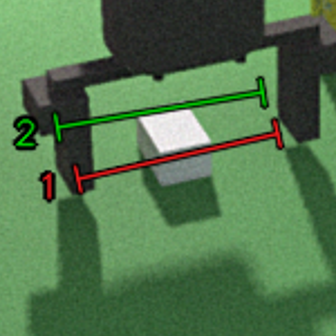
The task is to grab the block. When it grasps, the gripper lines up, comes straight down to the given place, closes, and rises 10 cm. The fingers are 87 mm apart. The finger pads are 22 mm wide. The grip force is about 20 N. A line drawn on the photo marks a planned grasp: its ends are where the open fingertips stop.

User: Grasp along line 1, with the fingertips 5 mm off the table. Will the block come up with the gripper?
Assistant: Yes
